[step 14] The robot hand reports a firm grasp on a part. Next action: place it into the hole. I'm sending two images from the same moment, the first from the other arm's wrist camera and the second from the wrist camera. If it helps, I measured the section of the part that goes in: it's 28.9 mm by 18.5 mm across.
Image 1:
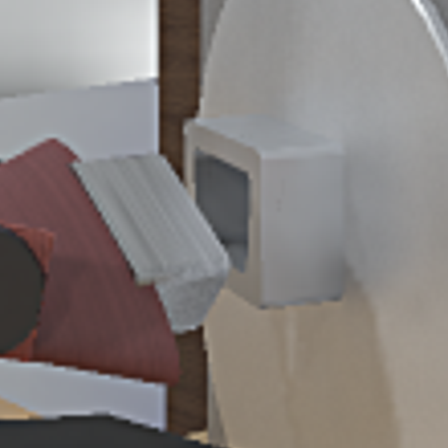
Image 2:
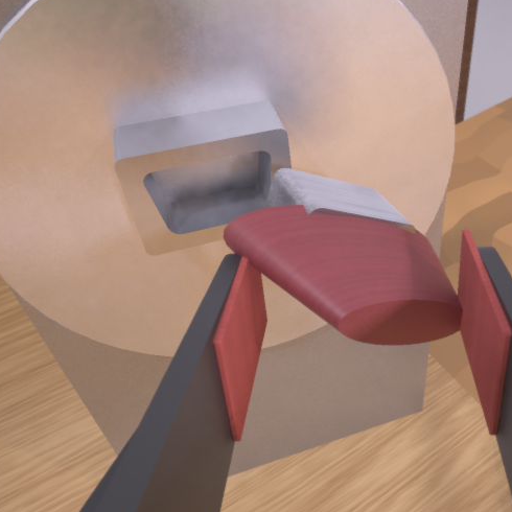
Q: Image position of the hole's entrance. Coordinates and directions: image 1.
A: (221, 210)
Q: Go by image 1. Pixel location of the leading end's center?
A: (182, 244)
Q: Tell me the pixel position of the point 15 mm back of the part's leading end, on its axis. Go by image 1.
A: (101, 255)
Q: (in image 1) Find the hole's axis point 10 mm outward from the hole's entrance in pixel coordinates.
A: (168, 215)
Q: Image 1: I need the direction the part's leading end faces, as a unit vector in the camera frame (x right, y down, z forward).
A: [0.90, -0.11, 0.42]
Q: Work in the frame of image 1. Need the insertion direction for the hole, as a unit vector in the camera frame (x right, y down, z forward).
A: [0.96, -0.09, 0.26]
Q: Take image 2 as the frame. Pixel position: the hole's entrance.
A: (214, 194)
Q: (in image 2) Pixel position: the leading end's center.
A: (314, 211)
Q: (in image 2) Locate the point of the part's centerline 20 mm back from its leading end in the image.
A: (357, 262)
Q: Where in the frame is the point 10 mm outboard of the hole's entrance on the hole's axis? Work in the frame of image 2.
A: (221, 219)
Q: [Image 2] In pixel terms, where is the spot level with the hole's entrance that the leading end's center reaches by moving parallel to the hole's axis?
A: (297, 178)
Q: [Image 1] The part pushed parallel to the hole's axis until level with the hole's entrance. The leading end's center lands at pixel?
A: (264, 236)
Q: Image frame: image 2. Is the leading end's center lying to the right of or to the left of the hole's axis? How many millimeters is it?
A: 20.0 mm right
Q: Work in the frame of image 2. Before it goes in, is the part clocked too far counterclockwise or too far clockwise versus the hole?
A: clockwise
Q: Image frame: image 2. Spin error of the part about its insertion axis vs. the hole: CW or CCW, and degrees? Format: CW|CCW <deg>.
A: CW 32
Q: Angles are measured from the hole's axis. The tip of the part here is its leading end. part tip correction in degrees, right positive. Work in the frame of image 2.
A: 10
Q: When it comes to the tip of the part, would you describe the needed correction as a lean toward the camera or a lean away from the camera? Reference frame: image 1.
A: Toward
